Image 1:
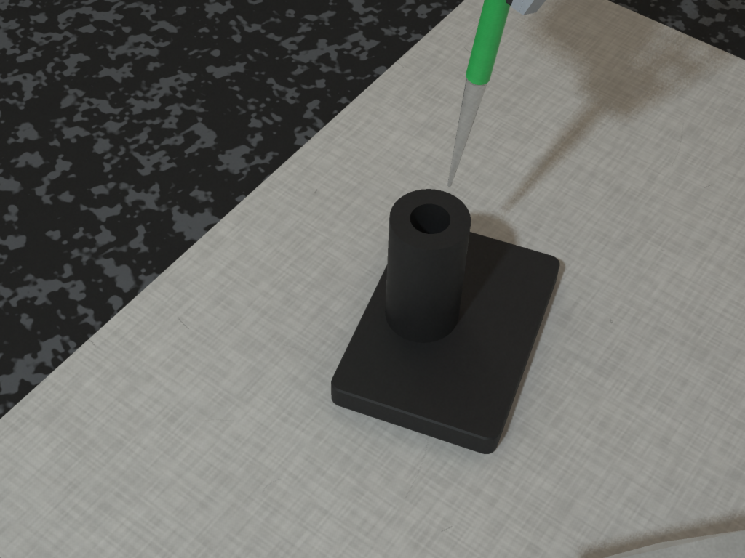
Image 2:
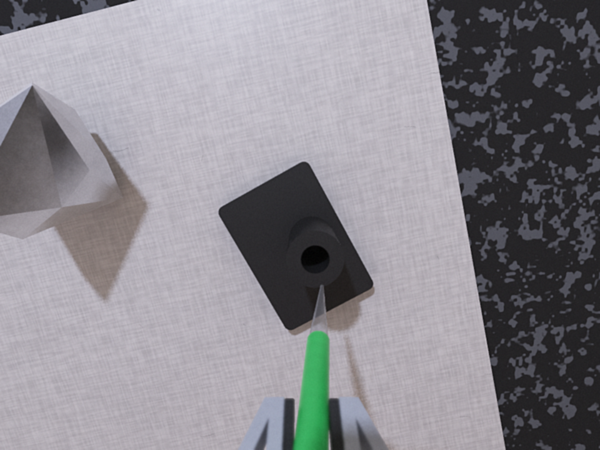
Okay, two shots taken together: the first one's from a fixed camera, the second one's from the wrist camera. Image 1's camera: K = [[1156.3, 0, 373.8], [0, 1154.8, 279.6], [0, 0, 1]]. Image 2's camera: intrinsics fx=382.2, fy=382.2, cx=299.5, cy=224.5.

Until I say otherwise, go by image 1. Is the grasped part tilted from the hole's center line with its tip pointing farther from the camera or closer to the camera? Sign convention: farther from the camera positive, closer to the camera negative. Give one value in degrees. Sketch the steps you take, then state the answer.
If it were straight, the grasped part would be seen about 44° from end-on
It's seen about 44° from end-on
Its tail end leans 44 - 44 = 0°
Final answer: 0
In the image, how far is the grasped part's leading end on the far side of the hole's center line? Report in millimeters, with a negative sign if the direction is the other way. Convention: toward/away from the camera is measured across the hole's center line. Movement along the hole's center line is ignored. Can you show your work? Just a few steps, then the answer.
Image 1: tip at (449, 185), hole at (430, 218)
Image 2: tip at (322, 286), hole at (315, 259)
Let g be the gap along the axis, d the offset away from image 1's camera, and s the offset to the right in image 1
s ≈ 5.0 mm
In image 1 it looks 11.1 mm out along the axis: 0.67 g + 0.74 d - 0.01 s = 11.1
In image 2 it looks 1.0 mm across the axis (right is positive): 0.55 d - 0.83 s = 1.0
Solving: g = 6.3 mm, d = 9.4 mm
Final answer: +9.4
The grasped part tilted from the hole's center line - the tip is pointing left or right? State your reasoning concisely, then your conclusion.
Tip at (449, 185)
50 mm back along its center line: (480, 67)
If it were straight, that would be at (461, 64)
The difference has a component of 18.7 px right
At about 3.52 px/mm, that's 18.7 / 3.52 = 5.3 mm
Its tail end leans asin(5.3 / 50) = 6° that way, so its tip points left
Final answer: Left
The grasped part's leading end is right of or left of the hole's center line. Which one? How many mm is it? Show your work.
Tip at (449, 185), hole at (430, 218)
Gap along the axis ≈ 6.4 mm
Pushed straight in, it lands at (447, 198)
Its miss has a component of 15.7 px right
Scale that way ≈ 3.13 px/mm
Offset = 15.7 / 3.13 = 5.0 mm
Final answer: 5.0 mm right
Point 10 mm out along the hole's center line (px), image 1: (432, 197)
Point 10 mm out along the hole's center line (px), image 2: (316, 265)
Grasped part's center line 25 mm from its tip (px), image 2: (320, 311)
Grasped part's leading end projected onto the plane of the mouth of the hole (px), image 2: (321, 281)
